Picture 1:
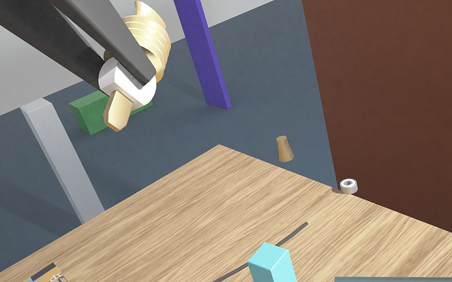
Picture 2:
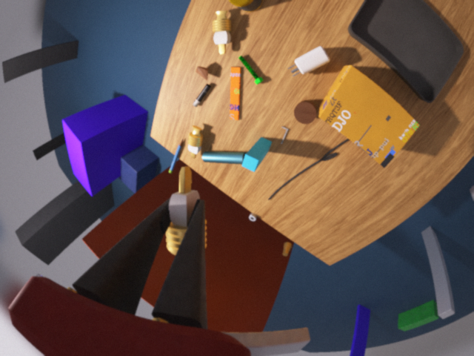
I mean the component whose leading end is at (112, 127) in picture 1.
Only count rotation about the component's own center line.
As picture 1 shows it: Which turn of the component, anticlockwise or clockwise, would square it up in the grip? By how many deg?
9.9° anticlockwise
